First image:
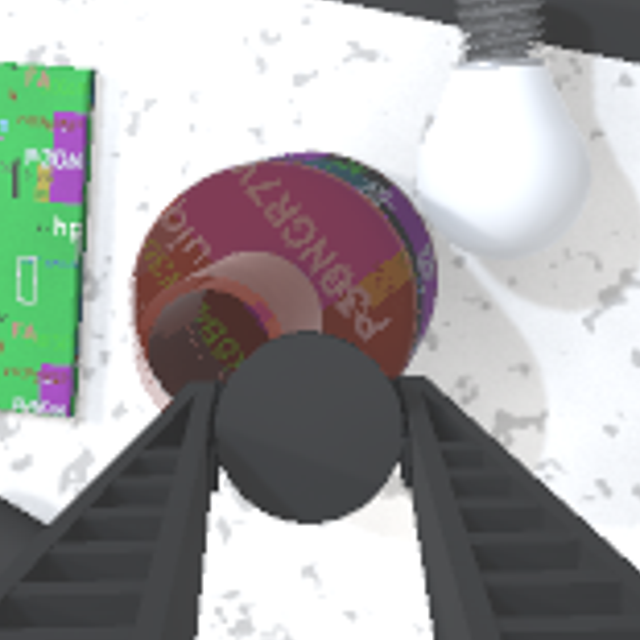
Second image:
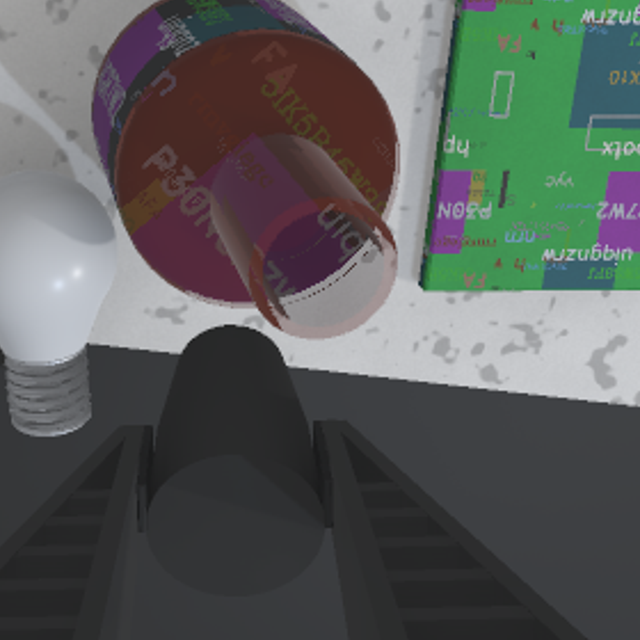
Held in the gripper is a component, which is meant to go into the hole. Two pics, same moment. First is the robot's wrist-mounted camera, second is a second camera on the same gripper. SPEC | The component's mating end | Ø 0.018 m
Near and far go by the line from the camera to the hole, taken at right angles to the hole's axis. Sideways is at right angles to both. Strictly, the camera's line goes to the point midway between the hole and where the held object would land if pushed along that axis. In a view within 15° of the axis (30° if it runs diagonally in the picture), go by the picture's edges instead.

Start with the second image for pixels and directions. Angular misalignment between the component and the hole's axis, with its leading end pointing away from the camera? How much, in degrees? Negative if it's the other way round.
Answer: -1

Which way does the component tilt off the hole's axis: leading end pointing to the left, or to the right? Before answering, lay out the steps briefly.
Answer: Leading end at (231, 371)
30 mm back along its center line: (235, 524)
If it were straight, that would be at (285, 497)
The difference has a component of 57.7 px to the left
At about 9.39 px/mm, that's 57.7 / 9.39 = 6.1 mm
Its rear end leans asin(6.1 / 30) = 12° that way, so its leading end points to the right
Final answer: Right
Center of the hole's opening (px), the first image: (209, 353)
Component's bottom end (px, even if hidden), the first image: (307, 396)
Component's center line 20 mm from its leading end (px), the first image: (308, 416)
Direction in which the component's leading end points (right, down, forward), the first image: [0.02, 0.03, 1.00]
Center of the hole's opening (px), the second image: (323, 269)
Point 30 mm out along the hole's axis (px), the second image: (383, 358)
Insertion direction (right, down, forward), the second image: [-0.17, -0.36, 0.92]
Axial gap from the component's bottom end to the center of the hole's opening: 28.8 mm
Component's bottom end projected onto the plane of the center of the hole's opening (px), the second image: (192, 282)
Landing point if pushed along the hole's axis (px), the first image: (343, 354)

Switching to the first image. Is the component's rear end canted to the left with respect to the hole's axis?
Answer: No

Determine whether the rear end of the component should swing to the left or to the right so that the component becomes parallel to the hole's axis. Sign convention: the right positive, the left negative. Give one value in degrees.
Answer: -10

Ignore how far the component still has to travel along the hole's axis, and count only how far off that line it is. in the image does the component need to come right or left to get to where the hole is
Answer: left

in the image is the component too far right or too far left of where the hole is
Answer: too far right
